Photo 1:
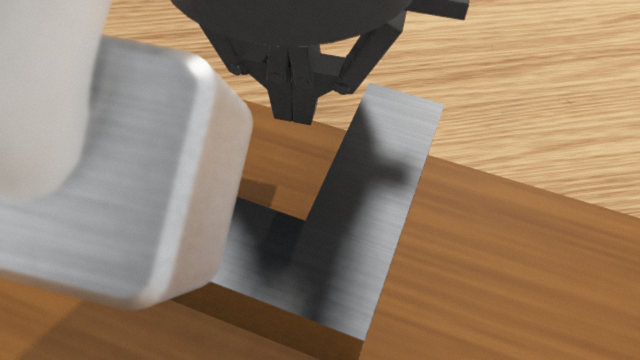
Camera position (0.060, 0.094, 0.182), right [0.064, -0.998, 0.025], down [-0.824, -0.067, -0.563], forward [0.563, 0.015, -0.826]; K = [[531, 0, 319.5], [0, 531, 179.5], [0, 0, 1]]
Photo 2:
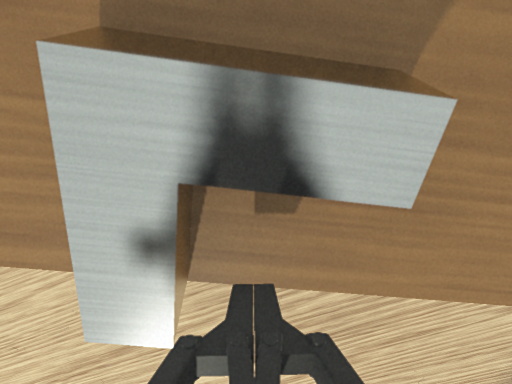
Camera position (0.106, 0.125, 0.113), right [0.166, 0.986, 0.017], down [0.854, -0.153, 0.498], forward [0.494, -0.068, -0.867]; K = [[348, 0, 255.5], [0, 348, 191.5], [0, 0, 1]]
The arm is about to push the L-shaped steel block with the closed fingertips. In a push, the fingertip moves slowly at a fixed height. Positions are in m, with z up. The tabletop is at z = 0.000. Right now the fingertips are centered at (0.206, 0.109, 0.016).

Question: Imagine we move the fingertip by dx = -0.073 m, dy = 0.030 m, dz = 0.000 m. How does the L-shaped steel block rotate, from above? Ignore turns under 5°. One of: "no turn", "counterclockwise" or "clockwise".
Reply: counterclockwise

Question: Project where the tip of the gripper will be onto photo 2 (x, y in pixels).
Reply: (313, 95)

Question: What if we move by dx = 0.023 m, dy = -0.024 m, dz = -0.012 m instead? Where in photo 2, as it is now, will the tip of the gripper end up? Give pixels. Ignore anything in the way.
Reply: (208, 315)
